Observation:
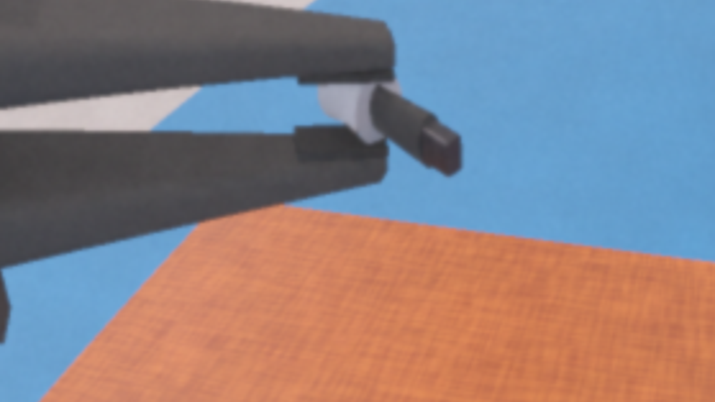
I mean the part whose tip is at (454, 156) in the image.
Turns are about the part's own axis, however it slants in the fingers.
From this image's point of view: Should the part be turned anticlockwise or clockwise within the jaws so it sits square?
clockwise
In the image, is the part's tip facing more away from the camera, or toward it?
toward
